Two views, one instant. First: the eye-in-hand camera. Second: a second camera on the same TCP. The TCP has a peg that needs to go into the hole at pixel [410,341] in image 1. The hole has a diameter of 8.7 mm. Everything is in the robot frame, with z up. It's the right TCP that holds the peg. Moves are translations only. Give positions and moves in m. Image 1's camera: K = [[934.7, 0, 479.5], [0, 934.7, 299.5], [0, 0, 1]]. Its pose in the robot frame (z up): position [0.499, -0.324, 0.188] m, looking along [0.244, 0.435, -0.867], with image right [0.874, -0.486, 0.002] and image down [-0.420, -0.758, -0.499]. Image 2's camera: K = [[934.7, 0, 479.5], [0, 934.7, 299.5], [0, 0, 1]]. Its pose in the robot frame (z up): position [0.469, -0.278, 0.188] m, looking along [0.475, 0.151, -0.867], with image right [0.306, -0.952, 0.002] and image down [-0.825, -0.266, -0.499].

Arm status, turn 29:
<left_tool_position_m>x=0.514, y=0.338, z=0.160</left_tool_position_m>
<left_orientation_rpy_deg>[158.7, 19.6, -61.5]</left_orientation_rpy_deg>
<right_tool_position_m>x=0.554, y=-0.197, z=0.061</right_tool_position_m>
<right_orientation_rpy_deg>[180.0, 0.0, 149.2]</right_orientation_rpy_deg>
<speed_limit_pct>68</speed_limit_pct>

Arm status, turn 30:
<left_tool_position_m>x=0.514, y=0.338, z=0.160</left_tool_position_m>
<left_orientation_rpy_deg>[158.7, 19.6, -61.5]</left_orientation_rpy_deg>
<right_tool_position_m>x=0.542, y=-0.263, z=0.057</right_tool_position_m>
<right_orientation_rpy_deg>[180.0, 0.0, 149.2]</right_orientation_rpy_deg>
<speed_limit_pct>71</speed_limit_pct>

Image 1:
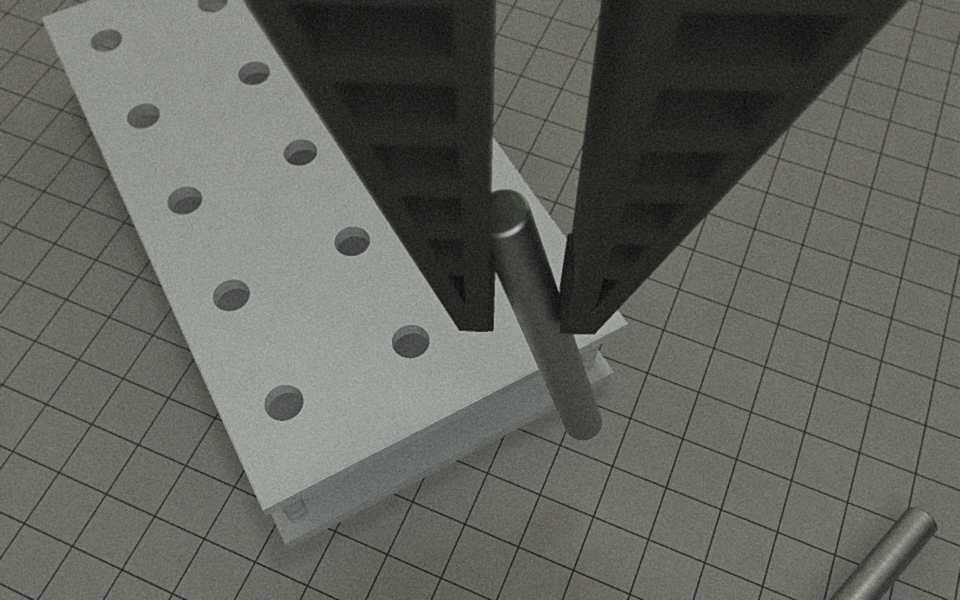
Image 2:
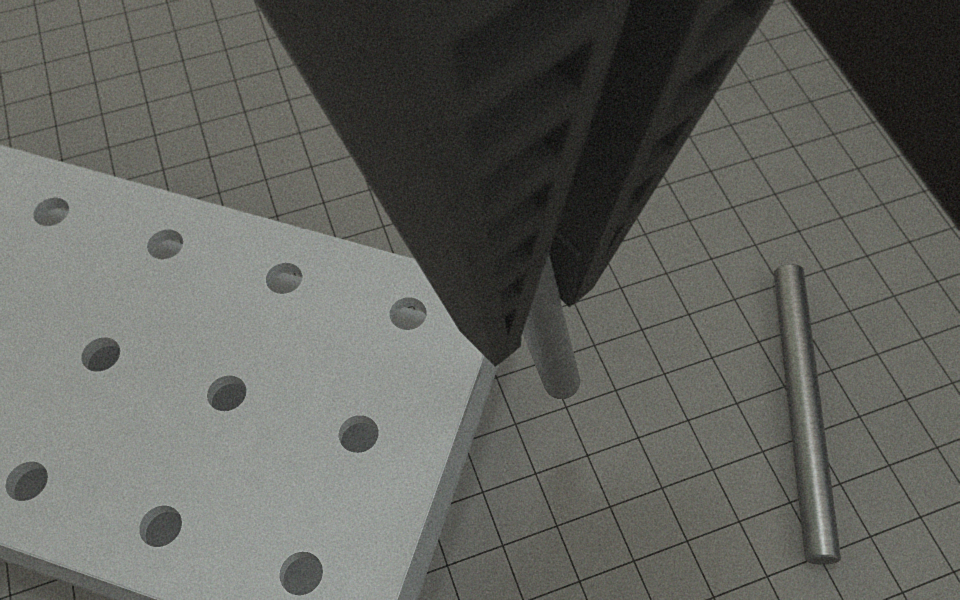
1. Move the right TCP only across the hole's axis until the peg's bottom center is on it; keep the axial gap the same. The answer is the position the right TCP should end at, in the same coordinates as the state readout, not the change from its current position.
x=0.521, y=-0.224, z=0.057
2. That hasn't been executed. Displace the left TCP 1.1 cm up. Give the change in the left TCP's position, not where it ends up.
x=0.000, y=0.000, z=0.011
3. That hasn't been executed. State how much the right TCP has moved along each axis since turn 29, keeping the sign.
x=-0.012, y=-0.066, z=-0.004
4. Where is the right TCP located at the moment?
x=0.542, y=-0.263, z=0.057
